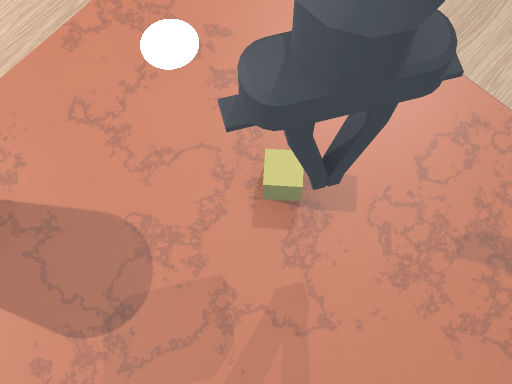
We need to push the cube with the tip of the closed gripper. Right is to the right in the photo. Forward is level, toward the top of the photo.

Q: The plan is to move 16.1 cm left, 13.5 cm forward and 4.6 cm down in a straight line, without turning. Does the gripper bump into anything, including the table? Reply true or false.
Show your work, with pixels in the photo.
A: Path of the gripper's tip: (323, 176) to (112, 43)
Height above the table: 7.6 cm to 3.0 cm
Nothing is in the way.
Answer: false
